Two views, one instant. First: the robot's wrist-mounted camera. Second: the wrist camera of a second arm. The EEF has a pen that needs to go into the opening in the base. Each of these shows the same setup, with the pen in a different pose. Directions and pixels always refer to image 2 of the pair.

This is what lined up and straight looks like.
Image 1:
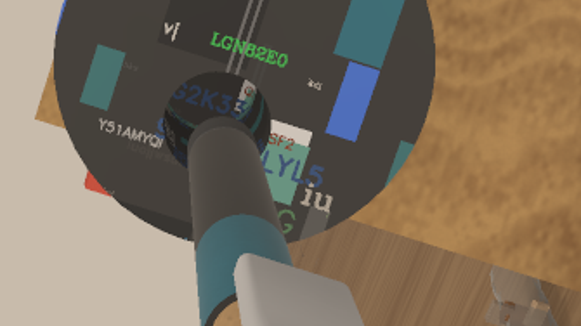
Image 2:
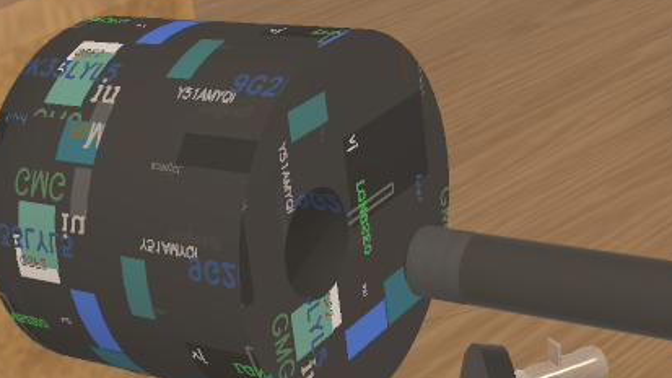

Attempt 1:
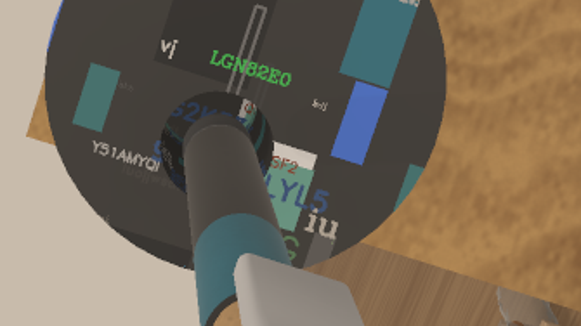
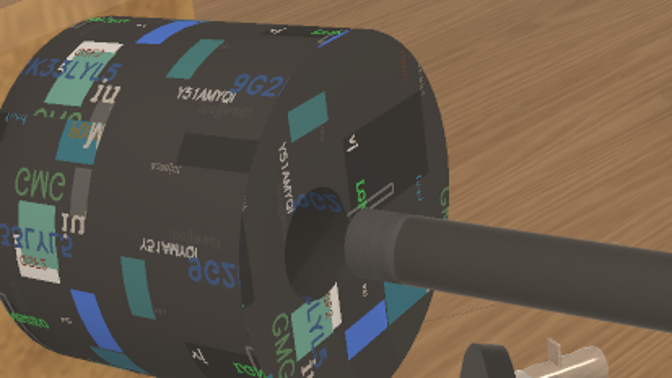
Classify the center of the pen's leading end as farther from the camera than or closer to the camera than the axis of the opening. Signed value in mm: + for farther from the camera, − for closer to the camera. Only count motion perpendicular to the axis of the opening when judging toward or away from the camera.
+1

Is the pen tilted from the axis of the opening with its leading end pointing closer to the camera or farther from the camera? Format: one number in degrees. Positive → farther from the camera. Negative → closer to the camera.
-0.1

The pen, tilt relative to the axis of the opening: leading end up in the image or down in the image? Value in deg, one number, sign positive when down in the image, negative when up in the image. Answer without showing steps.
-0.4

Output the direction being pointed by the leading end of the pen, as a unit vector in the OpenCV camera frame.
[-0.81, -0.08, 0.58]

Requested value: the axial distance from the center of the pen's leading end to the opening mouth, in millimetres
7

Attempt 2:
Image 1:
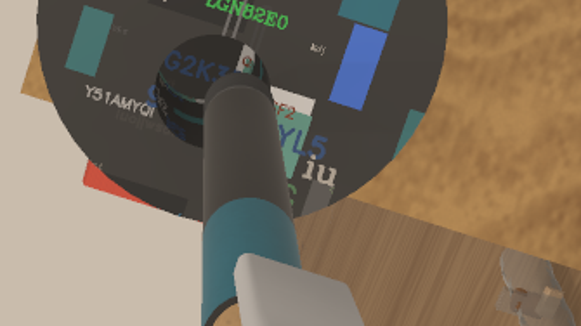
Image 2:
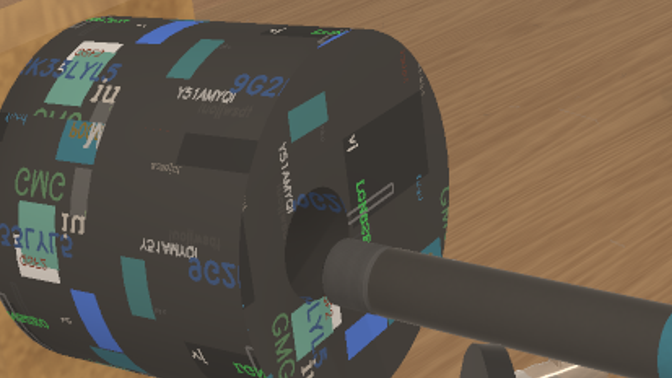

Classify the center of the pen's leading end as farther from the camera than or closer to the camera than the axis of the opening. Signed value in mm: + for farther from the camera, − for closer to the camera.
+2

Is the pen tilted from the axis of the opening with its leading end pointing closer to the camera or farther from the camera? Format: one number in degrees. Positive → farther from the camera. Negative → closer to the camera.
+4.8

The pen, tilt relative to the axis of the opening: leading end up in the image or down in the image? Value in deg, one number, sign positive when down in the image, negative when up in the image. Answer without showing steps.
-2.4

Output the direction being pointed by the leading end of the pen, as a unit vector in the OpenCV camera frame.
[-0.76, -0.10, 0.65]

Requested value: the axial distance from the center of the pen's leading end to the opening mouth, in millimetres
3

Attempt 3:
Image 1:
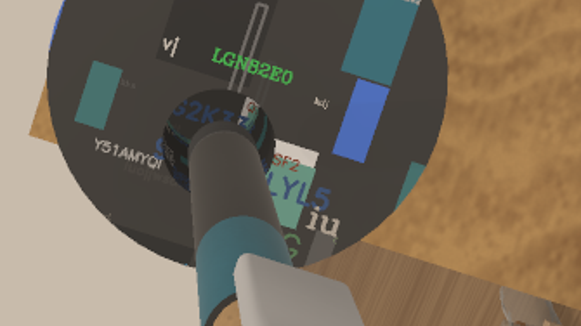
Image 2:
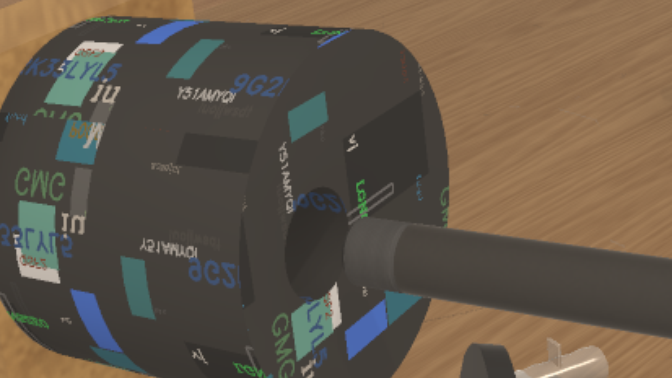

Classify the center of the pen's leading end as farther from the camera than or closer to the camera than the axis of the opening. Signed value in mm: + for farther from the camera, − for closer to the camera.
0

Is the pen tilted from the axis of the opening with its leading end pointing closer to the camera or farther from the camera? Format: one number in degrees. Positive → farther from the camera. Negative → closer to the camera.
-0.2

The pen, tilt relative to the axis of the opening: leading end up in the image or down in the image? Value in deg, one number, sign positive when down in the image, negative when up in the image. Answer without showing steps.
+0.3

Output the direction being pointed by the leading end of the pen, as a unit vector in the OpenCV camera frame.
[-0.82, -0.07, 0.57]

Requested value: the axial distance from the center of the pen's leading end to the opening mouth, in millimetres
7
